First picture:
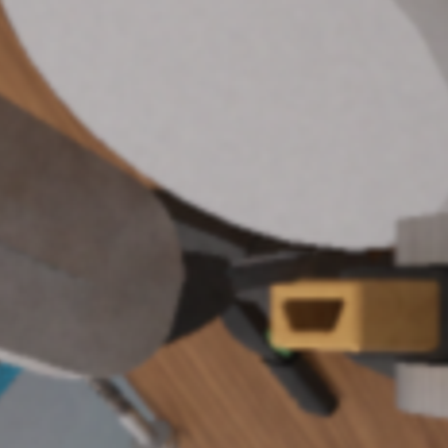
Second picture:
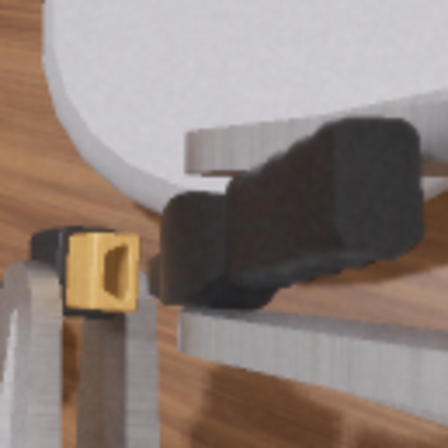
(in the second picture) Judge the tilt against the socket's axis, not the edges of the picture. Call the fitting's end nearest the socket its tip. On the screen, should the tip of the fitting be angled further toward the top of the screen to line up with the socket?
Yes

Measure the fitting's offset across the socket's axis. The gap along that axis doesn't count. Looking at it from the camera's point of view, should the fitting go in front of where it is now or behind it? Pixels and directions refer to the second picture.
front

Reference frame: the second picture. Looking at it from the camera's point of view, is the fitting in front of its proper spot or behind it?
behind

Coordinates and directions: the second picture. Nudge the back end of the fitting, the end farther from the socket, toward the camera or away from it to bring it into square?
Away from it
